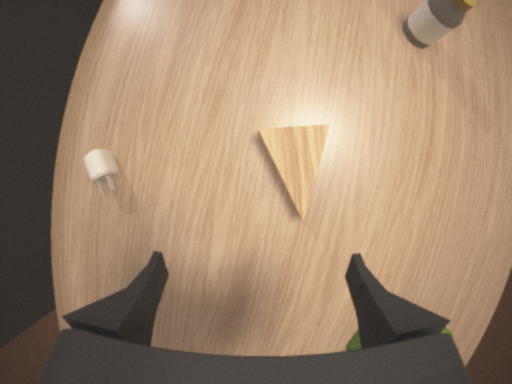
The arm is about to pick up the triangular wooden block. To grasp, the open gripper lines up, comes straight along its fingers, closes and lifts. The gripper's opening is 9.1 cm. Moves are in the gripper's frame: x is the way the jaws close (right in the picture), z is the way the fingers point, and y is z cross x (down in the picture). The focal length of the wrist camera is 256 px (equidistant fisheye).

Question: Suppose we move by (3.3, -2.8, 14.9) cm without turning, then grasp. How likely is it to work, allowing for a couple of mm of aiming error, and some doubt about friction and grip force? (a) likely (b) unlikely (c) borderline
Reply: c

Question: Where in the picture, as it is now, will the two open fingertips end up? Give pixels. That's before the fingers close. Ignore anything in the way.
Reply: (245, 125) and (339, 128)

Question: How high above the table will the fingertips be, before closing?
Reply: 1.9 cm

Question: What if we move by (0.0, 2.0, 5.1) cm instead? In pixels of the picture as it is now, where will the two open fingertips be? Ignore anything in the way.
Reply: (192, 231) and (322, 232)

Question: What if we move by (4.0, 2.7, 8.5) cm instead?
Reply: (250, 213) and (357, 213)
